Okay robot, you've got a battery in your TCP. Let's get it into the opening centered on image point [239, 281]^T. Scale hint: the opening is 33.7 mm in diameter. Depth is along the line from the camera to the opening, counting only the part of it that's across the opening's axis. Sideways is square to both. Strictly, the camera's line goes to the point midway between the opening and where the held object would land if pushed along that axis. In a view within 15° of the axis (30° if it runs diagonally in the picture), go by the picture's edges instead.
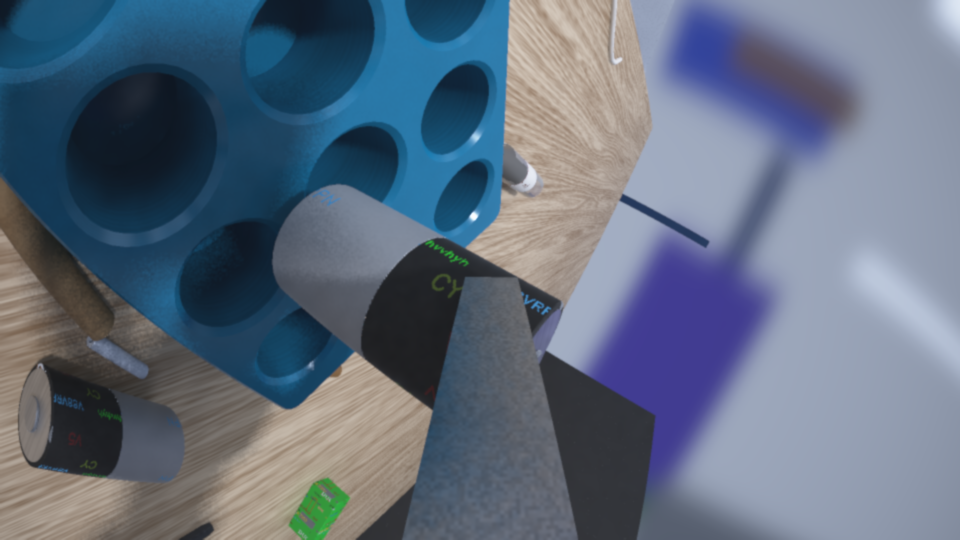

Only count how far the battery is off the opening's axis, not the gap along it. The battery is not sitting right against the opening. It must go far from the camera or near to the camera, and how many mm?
Near to the camera, by 3.3 mm.
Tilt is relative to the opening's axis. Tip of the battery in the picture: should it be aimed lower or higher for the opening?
higher
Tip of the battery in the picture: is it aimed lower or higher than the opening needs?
lower
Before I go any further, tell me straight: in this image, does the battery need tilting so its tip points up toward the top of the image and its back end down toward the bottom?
Yes
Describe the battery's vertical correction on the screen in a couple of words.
Move it down
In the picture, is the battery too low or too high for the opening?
It's too high in the picture.
